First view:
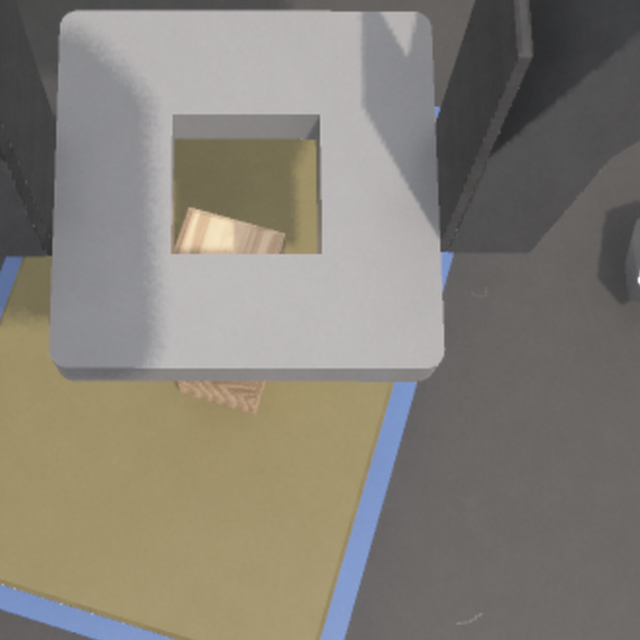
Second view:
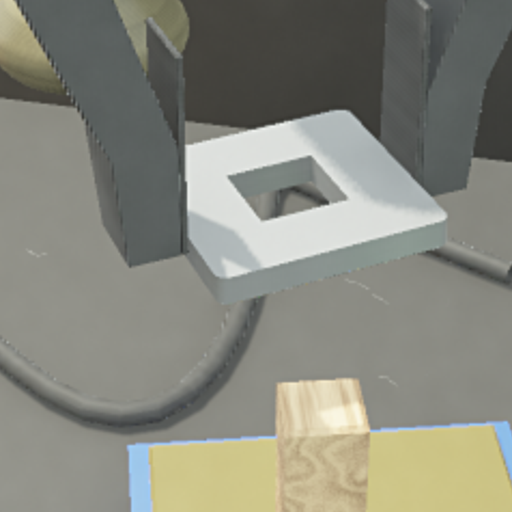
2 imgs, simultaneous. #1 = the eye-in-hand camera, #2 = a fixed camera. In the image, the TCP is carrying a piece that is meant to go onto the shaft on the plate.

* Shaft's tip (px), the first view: (221, 263)
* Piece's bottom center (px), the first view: (245, 205)
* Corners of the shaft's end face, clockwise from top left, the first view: (192, 211), (277, 235), (251, 315), (165, 291)
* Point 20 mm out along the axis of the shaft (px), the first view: (217, 203)
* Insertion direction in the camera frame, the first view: [0.03, 0.21, 0.98]
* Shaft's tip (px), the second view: (322, 403)
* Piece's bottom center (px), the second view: (287, 214)
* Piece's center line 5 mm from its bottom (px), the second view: (287, 189)
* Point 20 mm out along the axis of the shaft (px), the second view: (325, 316)
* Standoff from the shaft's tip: 37 mm
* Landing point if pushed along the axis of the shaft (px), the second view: (285, 380)
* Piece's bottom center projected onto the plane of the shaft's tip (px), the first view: (247, 317)
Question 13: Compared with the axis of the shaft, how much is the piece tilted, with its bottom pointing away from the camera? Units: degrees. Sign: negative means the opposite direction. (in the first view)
1
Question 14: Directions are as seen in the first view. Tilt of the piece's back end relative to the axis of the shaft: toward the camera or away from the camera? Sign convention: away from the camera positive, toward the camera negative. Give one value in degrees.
-1
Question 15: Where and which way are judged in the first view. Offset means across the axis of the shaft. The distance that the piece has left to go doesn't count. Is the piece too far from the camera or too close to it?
Too close to the camera, by 9 mm.
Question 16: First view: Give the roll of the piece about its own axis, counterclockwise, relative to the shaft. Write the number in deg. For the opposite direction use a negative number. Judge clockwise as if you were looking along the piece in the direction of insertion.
17
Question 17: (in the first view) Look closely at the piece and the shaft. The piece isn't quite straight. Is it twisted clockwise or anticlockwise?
anticlockwise
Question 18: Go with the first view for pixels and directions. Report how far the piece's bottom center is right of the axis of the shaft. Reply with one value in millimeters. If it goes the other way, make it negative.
3
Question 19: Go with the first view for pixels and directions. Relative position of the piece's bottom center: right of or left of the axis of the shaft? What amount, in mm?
3 mm right
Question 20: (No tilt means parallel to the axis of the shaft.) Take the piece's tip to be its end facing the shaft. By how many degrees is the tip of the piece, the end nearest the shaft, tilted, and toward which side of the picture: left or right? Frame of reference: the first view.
2° to the left
